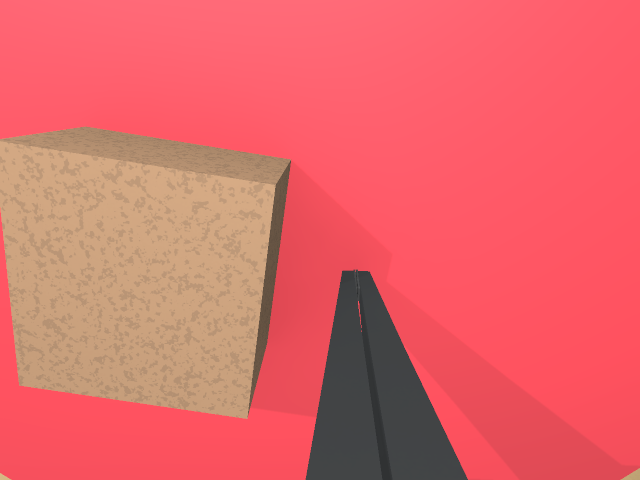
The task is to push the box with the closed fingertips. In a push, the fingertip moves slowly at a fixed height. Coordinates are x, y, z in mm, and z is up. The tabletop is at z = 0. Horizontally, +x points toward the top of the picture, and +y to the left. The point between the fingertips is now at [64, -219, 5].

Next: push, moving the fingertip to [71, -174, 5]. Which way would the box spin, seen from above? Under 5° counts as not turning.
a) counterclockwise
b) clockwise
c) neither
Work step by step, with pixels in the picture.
The push goes from [355, 275] to [236, 257].
In the picture, it goes mostly left.
The center of mass is at [162, 266]. Projected to the push's height, it's at [180, 248].
The push's line passes through the center of mass.
Pushing left, through the center of mass, slides it with almost no turn.
Answer: c
